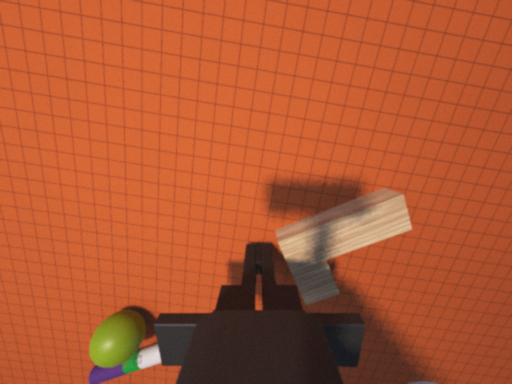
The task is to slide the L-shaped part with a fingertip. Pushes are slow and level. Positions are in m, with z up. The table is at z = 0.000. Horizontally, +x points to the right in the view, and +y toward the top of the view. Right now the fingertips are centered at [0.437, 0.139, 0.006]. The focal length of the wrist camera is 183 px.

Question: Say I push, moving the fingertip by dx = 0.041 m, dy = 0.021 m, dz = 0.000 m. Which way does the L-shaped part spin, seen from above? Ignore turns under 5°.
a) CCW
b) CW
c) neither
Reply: b
